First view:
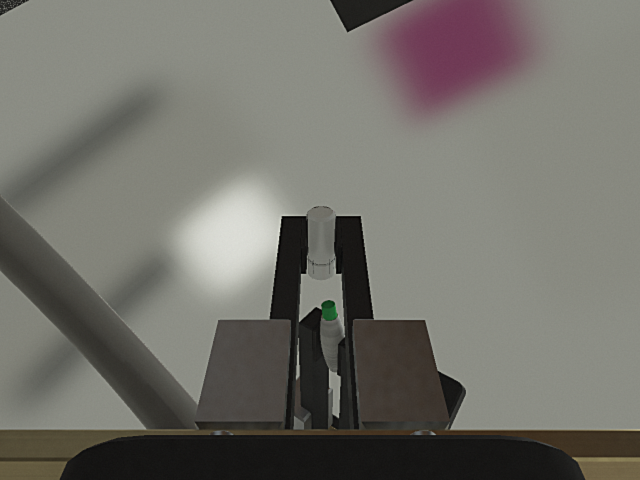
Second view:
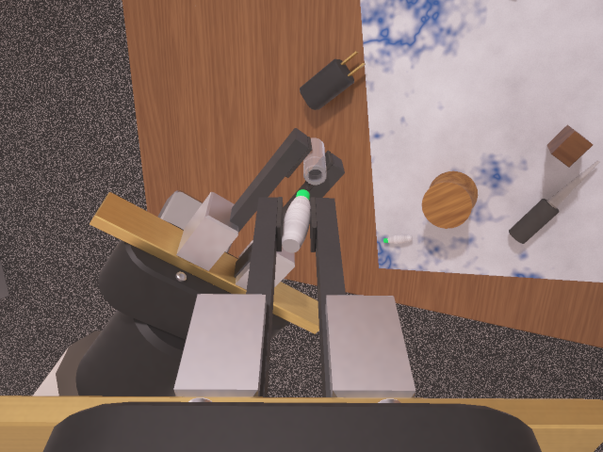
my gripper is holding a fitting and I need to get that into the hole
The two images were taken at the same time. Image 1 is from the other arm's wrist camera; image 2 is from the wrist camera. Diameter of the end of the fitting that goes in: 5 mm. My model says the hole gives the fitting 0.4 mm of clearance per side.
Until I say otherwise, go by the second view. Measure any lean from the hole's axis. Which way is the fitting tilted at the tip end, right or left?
Right
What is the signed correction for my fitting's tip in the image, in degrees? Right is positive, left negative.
-8°
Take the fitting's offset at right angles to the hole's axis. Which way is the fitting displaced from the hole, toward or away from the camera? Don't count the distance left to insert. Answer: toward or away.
away
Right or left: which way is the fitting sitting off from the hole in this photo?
left
